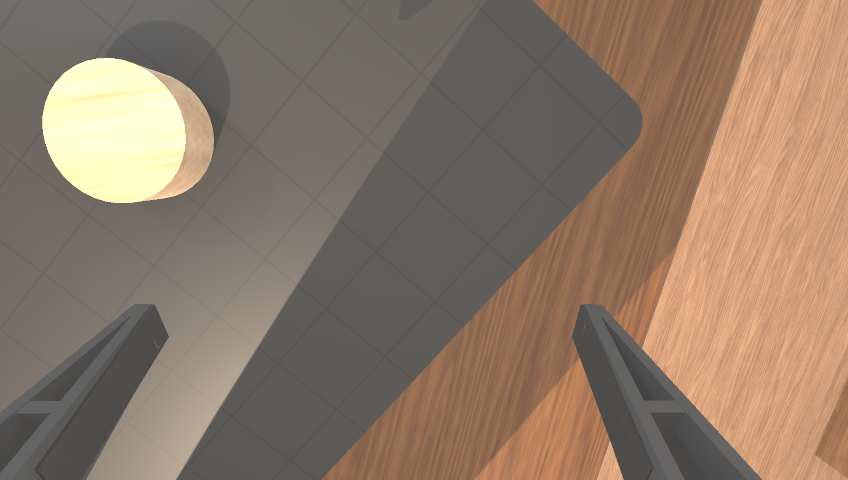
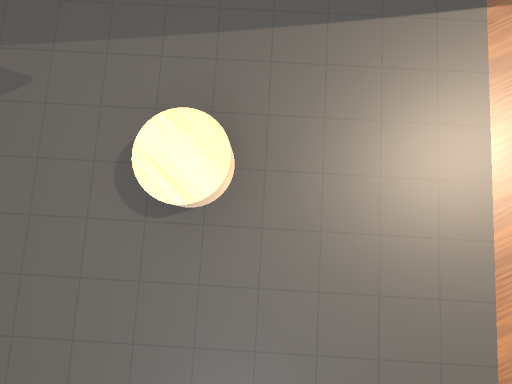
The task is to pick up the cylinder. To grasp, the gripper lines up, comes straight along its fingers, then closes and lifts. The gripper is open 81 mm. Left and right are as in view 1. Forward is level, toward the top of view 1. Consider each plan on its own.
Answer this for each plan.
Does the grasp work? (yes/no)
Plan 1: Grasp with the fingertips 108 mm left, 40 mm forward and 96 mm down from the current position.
yes
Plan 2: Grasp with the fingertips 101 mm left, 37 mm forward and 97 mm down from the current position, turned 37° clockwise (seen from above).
yes
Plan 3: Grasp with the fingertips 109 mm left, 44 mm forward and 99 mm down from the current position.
yes
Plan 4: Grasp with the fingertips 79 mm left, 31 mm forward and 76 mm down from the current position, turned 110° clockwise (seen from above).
no
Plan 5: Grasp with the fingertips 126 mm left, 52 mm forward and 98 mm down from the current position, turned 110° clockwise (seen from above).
no
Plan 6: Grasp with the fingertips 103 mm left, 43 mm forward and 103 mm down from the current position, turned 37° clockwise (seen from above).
yes
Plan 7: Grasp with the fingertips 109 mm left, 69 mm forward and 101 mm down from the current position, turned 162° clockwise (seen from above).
no
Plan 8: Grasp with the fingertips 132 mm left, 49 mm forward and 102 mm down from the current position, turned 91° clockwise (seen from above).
no
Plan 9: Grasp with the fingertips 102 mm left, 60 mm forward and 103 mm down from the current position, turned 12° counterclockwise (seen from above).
yes
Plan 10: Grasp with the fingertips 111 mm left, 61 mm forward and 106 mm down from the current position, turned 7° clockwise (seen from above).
yes
